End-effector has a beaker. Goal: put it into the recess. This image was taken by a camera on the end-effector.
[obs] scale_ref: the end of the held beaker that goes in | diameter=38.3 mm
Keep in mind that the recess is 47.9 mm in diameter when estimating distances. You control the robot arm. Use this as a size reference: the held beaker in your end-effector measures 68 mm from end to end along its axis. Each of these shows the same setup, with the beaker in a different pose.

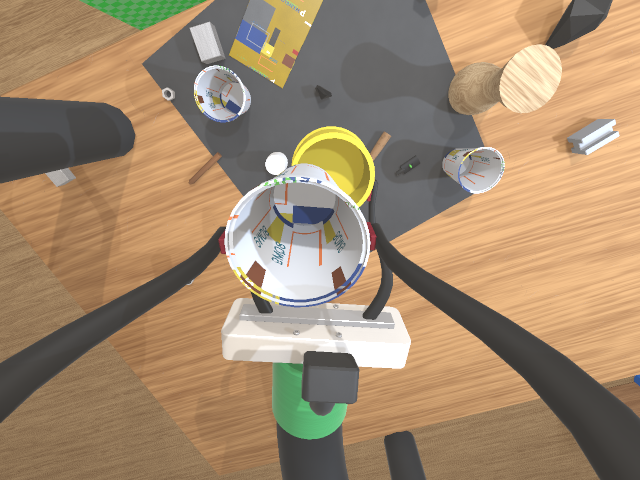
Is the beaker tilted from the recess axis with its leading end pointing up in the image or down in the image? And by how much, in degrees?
0°
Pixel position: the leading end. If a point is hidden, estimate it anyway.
[304, 196]
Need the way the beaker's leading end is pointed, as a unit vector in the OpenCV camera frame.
[-0.01, -0.42, 0.91]

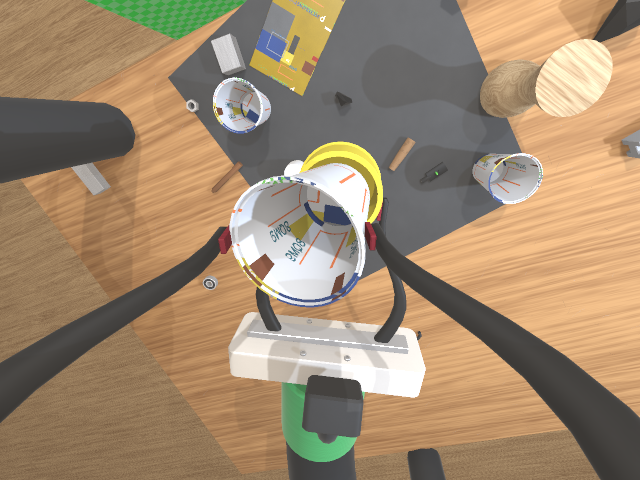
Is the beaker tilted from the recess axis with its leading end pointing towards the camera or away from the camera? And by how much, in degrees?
towards, 2°
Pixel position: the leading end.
[336, 196]
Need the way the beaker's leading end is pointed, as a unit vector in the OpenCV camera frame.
[0.29, -0.42, 0.86]

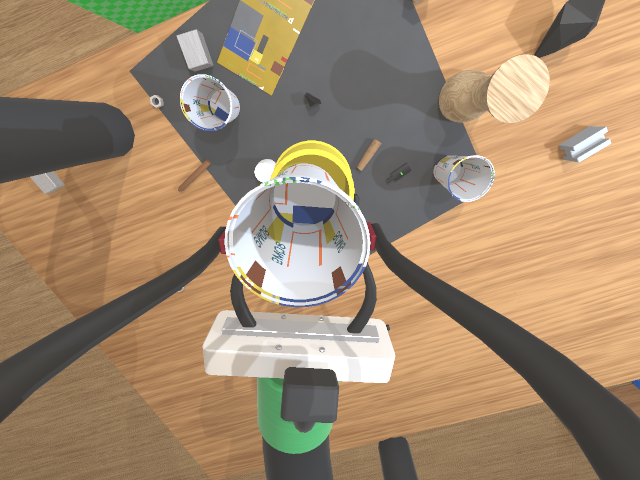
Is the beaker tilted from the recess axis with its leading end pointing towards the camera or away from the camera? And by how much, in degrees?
0°
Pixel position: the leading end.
[304, 196]
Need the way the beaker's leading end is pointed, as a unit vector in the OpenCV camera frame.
[-0.01, -0.43, 0.90]

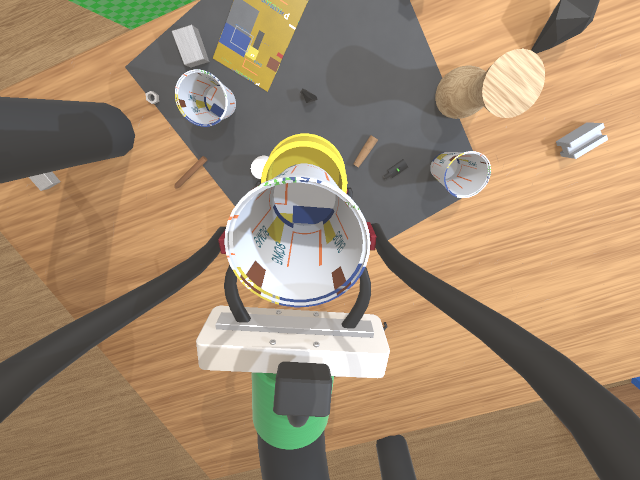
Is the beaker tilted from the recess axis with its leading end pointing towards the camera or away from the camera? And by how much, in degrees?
0°
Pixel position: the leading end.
[304, 196]
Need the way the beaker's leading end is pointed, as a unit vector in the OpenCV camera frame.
[-0.01, -0.42, 0.91]

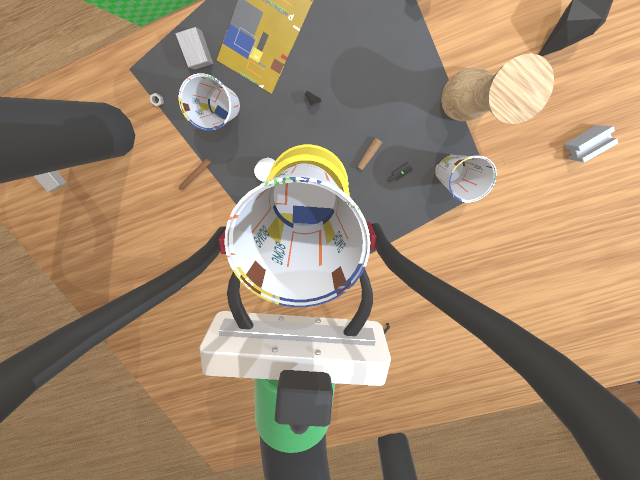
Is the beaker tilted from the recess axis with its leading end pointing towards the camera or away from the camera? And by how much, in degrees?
away, 1°
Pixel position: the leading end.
[304, 196]
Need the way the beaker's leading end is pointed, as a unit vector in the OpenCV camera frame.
[-0.01, -0.42, 0.91]

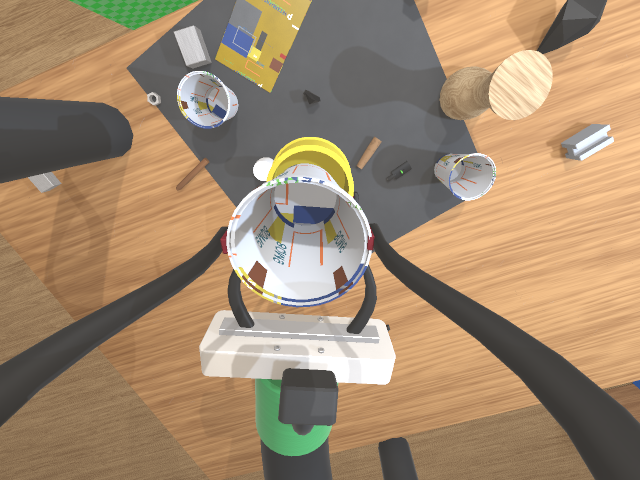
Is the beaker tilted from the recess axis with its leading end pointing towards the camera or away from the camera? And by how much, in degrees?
0°
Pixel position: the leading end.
[305, 196]
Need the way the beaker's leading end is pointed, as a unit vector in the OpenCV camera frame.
[-0.02, -0.43, 0.90]

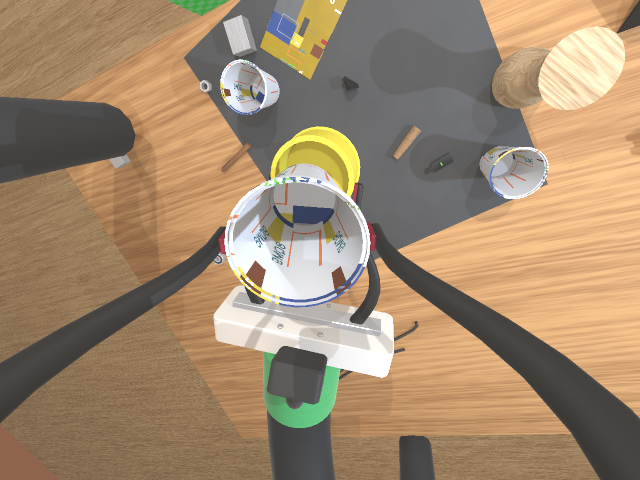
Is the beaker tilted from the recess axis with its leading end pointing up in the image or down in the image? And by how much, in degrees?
down, 3°
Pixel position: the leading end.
[304, 196]
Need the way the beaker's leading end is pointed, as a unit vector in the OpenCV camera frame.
[-0.01, -0.42, 0.91]

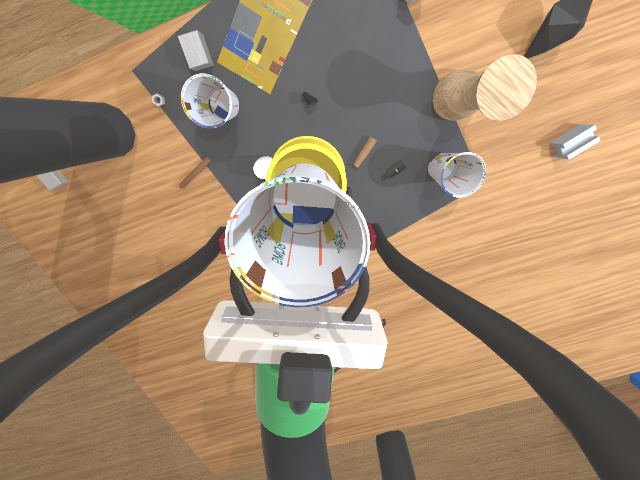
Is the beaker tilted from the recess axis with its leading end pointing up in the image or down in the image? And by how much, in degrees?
0°
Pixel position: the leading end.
[304, 196]
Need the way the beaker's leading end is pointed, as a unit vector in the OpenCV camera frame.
[-0.01, -0.42, 0.91]
